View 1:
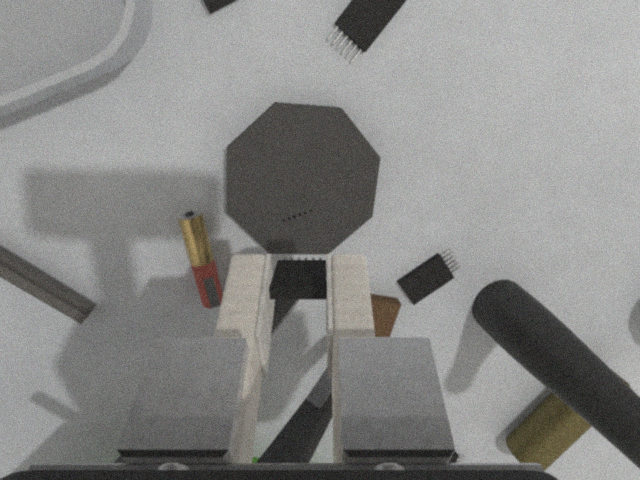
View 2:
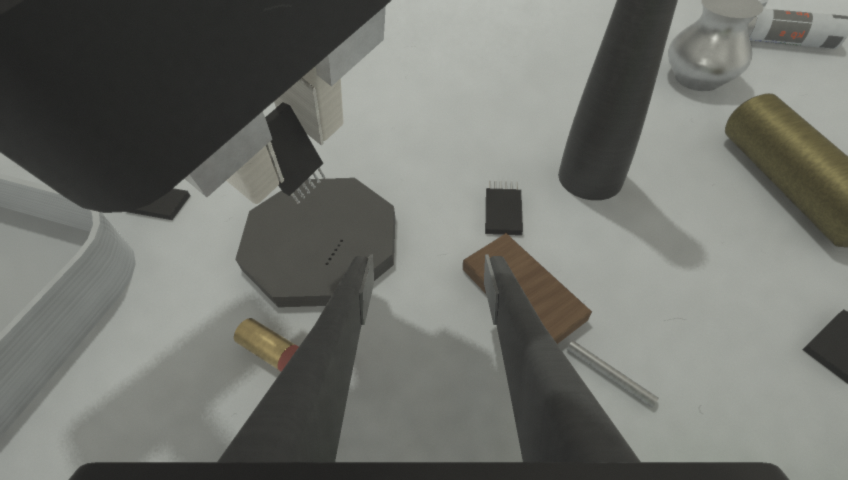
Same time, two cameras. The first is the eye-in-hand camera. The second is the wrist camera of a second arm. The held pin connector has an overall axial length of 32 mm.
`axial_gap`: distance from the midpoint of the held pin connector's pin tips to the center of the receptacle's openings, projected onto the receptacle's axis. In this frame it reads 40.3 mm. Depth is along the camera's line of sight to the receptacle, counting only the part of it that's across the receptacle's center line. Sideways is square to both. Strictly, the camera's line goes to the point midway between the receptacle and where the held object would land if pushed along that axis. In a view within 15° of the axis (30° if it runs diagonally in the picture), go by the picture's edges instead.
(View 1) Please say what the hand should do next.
Swing the held pin connector's back end 7° right and 9° farther from the camera, pivoting on its leading end. Turn it 18° counterclockwise, as seen from its back end. Move the held pin connector 3.5 mm right and 1.6 mm closer to the camera. Then push it straight in.
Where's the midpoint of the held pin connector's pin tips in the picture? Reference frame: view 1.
(302, 258)
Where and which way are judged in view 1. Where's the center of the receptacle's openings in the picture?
(297, 215)
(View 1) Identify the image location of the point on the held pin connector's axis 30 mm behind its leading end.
(298, 291)
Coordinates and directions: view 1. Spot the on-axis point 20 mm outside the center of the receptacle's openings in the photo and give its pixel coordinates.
(303, 231)
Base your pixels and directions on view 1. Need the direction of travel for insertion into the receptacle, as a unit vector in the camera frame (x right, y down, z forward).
[-0.17, -0.37, 0.91]
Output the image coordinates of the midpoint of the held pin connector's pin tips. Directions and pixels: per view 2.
(311, 190)
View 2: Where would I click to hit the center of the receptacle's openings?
(334, 252)
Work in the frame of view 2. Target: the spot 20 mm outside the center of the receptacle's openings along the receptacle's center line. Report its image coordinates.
(324, 220)
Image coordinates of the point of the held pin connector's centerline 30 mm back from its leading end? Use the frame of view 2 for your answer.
(268, 124)
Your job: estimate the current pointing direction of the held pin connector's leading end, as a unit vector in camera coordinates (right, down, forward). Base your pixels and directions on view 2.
[0.22, 0.55, 0.80]
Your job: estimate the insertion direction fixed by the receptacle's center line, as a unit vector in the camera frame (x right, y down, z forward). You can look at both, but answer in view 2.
[0.03, 0.62, 0.79]
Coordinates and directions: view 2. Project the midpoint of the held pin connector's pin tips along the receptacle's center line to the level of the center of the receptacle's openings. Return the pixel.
(333, 259)
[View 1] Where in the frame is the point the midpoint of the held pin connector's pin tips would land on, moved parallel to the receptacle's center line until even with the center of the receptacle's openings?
(290, 221)
